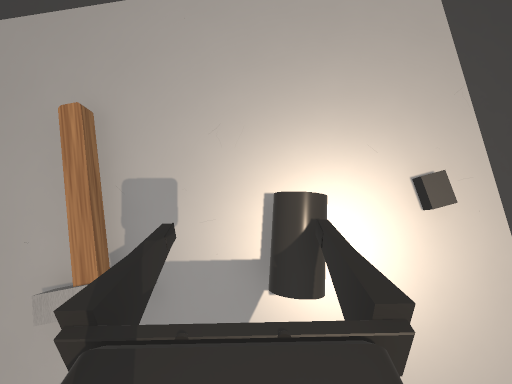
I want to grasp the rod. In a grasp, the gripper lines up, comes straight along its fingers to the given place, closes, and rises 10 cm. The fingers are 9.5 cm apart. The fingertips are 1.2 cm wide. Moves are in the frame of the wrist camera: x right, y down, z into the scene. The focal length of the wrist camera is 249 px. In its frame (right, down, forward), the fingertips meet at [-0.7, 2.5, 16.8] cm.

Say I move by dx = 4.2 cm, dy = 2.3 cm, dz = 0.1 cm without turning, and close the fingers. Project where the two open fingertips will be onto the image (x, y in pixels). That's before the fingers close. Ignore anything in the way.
[237, 264] and [377, 260]

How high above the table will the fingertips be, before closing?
3.9 cm

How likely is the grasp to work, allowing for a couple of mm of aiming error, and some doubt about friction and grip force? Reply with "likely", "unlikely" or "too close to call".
unlikely

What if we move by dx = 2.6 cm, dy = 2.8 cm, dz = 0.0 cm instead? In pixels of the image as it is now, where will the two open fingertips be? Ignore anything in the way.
[212, 271] and [353, 268]

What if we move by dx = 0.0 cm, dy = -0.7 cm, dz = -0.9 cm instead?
[170, 222] and [319, 218]

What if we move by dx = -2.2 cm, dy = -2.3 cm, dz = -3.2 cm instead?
[115, 197] and [288, 192]

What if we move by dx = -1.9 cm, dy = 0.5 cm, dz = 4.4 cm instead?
[169, 228] and [281, 225]

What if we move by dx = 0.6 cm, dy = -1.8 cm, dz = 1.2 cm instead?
[188, 203] and [319, 199]

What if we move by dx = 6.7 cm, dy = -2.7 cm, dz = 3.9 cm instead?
[271, 190] and [385, 187]
